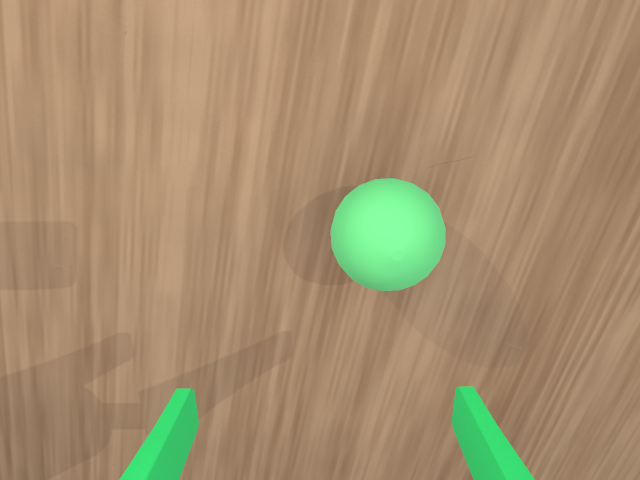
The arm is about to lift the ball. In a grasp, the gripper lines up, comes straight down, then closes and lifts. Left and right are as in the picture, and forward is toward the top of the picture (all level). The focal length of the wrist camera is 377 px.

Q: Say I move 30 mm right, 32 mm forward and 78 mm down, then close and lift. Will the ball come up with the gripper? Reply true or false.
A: true

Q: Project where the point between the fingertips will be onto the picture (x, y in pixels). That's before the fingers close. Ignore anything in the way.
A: (384, 240)

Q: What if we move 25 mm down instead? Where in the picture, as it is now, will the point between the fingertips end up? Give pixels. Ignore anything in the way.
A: (324, 358)

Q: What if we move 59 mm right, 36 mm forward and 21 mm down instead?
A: (490, 282)

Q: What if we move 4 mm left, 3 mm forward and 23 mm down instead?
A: (313, 356)

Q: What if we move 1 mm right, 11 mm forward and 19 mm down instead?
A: (326, 345)
